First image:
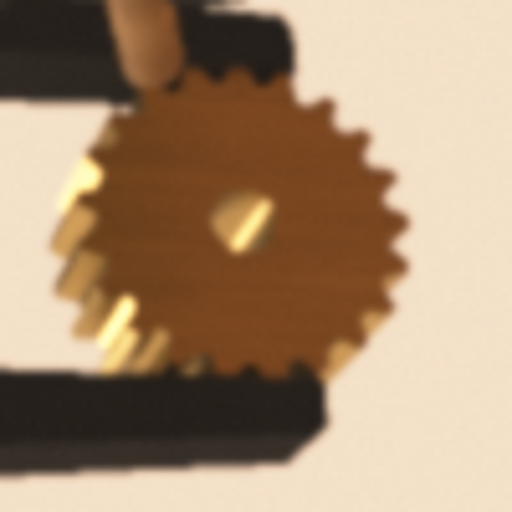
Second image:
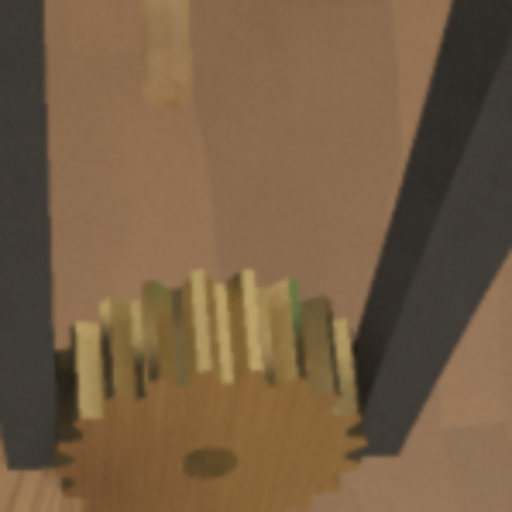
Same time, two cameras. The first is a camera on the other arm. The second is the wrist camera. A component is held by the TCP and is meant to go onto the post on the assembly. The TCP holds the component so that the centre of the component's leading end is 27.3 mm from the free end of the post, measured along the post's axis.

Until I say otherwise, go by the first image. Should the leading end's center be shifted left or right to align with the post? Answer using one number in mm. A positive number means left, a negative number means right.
5.8

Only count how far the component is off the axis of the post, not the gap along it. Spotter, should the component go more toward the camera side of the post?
No

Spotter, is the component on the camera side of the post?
Yes

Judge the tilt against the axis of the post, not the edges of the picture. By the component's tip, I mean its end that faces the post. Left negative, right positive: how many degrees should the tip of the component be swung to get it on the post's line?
-21.0°
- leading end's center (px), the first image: (245, 220)
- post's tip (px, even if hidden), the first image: (154, 67)
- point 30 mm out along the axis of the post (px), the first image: (184, 207)
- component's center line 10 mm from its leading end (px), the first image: (216, 261)
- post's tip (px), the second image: (167, 103)
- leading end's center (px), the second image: (201, 372)
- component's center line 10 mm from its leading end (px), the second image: (207, 448)
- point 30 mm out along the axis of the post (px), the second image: (176, 385)
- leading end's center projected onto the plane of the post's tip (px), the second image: (194, 126)
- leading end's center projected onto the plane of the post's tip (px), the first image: (226, 93)

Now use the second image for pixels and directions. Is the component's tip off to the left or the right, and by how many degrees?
The left, 2.1°

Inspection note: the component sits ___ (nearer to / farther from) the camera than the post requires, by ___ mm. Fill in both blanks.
Farther from, 6.5 mm

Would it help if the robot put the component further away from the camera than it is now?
No
